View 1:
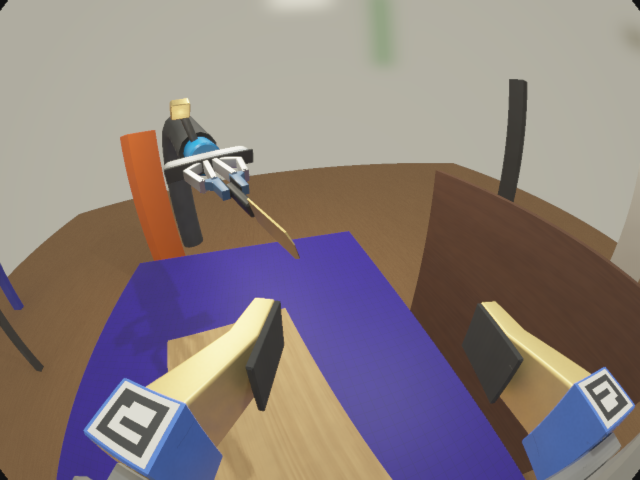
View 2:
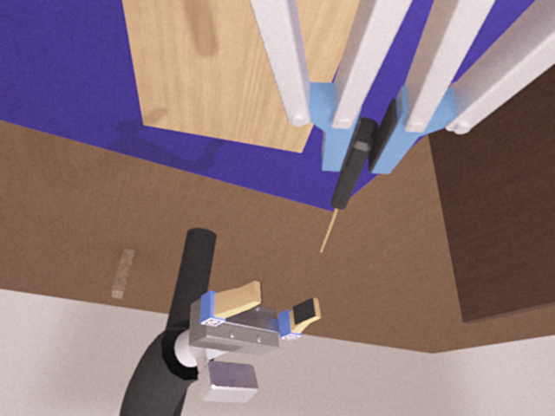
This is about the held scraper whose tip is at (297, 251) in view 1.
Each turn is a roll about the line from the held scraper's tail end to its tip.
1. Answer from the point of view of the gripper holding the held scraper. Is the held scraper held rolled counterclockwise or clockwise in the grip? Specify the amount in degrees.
Clockwise, 16.8 deg

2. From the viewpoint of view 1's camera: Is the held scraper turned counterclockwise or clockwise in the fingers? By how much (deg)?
Counterclockwise, 16.8 deg
